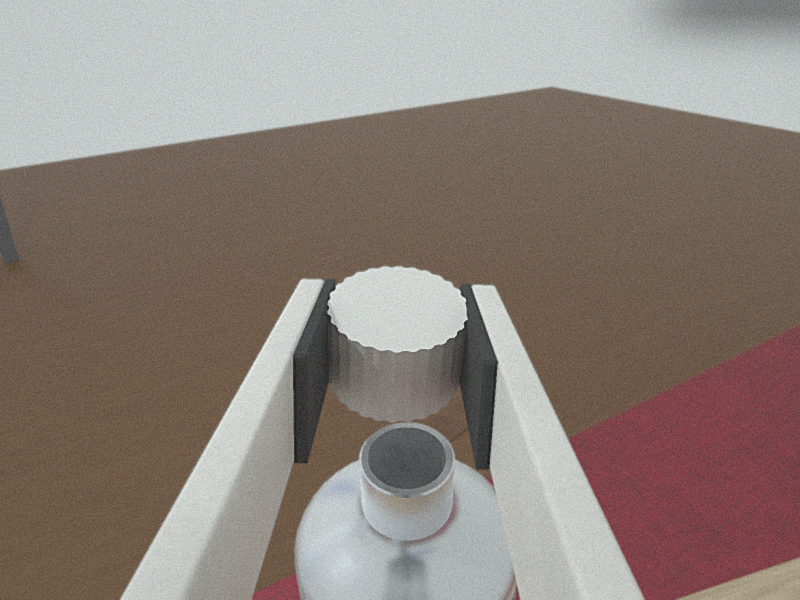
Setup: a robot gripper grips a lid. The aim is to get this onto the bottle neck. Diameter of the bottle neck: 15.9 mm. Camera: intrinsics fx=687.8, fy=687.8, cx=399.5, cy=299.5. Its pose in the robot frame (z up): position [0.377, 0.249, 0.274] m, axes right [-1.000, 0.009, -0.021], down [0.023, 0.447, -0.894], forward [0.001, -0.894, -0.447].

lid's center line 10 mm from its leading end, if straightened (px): x=393, y=327
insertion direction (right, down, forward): [0.01, 0.80, 0.61]

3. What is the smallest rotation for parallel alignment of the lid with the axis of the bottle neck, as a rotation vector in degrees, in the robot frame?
[-1, 3, -1]
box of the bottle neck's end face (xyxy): [359, 421, 454, 496]

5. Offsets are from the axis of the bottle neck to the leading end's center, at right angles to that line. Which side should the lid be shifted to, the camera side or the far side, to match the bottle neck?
The camera side, 8 mm.

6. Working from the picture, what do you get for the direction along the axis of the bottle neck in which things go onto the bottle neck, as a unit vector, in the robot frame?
[0.01, -0.19, -0.98]
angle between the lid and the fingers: 69.7 deg
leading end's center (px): x=394, y=374
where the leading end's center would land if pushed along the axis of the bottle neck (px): x=395, y=420
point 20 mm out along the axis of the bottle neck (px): x=406, y=368
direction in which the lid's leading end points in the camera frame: [-0.04, 0.80, 0.60]

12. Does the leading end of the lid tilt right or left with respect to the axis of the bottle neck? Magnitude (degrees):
left, 3.1 deg

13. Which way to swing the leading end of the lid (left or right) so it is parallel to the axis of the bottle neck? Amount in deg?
right, 3.1 deg
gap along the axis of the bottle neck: 11 mm

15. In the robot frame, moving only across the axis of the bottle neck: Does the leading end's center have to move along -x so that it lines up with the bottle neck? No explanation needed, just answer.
yes
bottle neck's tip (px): x=407, y=456

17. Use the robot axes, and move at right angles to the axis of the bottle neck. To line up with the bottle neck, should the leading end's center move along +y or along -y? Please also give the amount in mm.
+y, 8 mm

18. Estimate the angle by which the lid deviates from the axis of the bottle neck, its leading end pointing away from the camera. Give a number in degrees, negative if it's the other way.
-0.5
